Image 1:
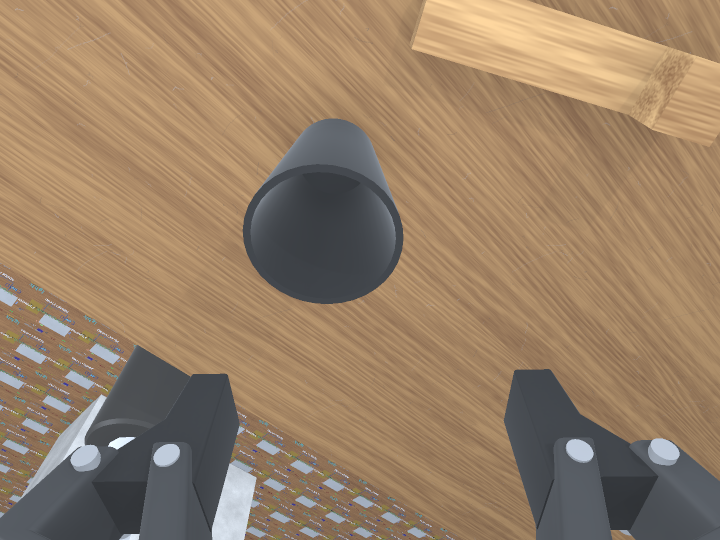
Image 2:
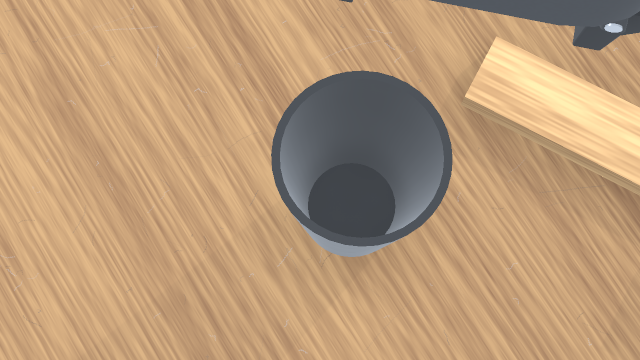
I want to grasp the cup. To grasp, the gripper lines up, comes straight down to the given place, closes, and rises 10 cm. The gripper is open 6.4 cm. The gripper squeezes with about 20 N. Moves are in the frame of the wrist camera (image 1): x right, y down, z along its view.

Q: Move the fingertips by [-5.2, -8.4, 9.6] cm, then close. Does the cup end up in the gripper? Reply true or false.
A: false

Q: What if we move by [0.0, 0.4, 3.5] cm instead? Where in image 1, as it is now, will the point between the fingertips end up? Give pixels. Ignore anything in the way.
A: [368, 381]

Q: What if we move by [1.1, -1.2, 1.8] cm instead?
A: [411, 338]

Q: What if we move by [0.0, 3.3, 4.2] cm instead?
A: [367, 468]

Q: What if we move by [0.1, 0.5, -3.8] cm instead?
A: [379, 494]

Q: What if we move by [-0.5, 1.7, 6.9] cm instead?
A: [354, 393]

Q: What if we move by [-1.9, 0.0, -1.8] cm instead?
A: [273, 421]

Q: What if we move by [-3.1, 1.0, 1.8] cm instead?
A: [255, 416]

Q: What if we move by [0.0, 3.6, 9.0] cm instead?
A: [365, 427]
